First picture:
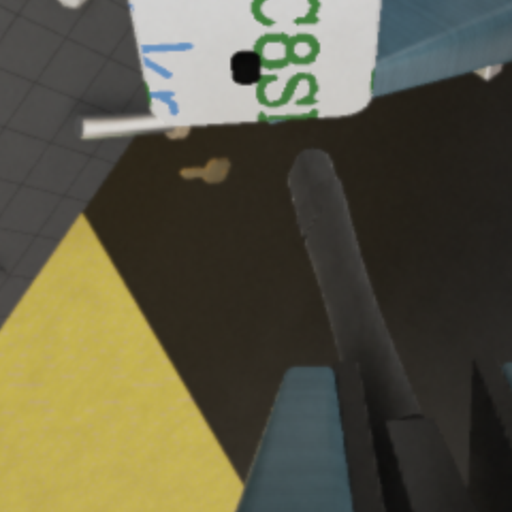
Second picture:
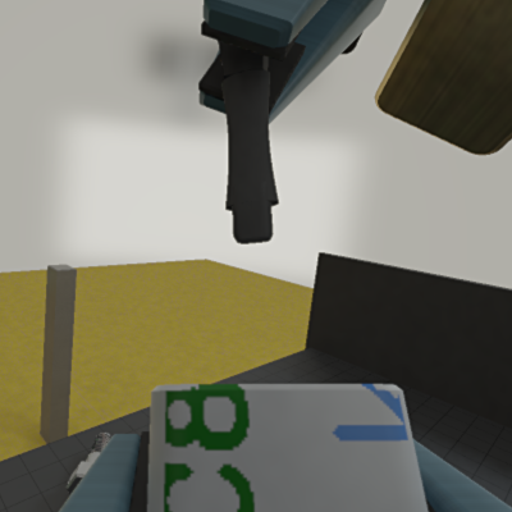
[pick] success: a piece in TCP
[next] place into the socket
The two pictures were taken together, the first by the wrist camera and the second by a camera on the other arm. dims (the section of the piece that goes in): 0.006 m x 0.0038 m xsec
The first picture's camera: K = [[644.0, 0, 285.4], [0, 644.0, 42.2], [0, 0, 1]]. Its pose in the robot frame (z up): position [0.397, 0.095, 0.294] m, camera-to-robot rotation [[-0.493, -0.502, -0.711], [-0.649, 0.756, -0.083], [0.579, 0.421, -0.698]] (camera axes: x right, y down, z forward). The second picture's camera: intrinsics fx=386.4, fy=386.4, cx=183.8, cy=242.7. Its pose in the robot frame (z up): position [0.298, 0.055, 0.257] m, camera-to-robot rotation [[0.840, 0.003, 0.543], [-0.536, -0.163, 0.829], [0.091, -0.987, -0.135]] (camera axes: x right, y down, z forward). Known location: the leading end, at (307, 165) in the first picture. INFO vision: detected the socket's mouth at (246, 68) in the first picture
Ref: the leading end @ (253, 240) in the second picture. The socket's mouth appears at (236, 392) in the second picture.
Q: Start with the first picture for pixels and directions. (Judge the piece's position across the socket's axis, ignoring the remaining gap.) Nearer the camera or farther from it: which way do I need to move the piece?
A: Farther from it.

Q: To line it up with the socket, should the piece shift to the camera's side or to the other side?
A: the other side

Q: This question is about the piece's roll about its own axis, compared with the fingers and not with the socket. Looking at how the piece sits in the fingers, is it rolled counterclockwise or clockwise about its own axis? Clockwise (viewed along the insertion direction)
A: Clockwise

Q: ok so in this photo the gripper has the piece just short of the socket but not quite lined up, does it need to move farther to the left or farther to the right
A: farther to the left

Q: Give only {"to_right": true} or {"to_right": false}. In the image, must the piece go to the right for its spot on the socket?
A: {"to_right": false}

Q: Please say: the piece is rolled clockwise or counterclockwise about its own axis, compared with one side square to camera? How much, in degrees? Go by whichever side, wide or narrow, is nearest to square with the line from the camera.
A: 32° clockwise

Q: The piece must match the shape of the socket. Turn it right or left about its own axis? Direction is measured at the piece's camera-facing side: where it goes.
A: Left
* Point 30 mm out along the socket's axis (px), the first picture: (253, 255)
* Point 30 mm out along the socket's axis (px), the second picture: (226, 207)
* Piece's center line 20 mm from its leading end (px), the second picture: (247, 123)
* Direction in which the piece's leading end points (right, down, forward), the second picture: [0.00, 0.96, -0.28]
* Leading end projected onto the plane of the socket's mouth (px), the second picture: (264, 389)
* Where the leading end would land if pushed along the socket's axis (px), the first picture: (291, 49)

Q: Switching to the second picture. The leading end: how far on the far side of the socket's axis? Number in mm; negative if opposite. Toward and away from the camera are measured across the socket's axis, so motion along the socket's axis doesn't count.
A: -5.9
